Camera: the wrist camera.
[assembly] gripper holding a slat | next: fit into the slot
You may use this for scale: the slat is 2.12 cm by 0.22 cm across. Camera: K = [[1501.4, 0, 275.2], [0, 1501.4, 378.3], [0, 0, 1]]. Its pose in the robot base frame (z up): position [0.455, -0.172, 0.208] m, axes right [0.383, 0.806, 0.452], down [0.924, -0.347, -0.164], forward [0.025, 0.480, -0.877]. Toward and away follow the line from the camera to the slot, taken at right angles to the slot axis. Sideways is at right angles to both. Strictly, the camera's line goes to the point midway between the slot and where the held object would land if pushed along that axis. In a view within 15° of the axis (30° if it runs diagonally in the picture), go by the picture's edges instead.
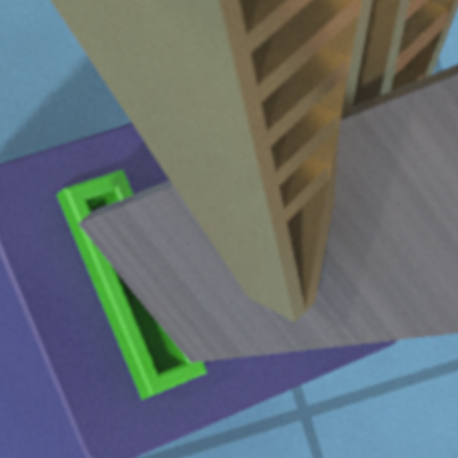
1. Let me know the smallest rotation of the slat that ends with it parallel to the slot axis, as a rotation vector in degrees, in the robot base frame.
[-4, -7, 0]

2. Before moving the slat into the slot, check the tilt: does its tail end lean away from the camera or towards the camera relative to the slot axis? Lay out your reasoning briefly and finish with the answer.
If it were straight, the slat would be seen about 26° from end-on
It's seen about 22° from end-on
Its tail end leans 26 - 22 = 4° towards the camera, so its leading end points away from the camera
So: Towards

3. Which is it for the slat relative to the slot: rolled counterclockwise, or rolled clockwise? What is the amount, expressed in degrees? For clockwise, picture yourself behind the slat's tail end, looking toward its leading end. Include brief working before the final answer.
Across its leading end, its midline runs from (84, 217) to (196, 356)
Matched to the slot, that would run from (110, 202) to (171, 372)
So it's rolled about 20° counterclockwise
So: Counterclockwise, 20°

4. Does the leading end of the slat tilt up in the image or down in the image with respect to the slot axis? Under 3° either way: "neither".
Up

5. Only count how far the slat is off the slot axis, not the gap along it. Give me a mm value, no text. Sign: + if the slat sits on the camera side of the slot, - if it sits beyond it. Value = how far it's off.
3.8

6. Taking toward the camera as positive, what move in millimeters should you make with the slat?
-3.8 mm

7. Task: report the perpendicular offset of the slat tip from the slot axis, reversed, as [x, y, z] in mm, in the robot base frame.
[-1.5, 3.6, 0.0]

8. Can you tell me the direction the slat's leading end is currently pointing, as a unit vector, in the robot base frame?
[-0.12, 0.07, -0.99]

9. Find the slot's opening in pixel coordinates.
(137, 281)

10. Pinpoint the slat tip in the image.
(141, 288)

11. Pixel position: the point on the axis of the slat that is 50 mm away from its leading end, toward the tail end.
(345, 238)

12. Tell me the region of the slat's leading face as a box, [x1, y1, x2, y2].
[77, 212, 202, 362]

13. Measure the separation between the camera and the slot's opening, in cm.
18.6 cm

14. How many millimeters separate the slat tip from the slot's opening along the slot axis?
7.6 mm

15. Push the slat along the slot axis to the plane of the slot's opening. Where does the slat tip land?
(117, 301)
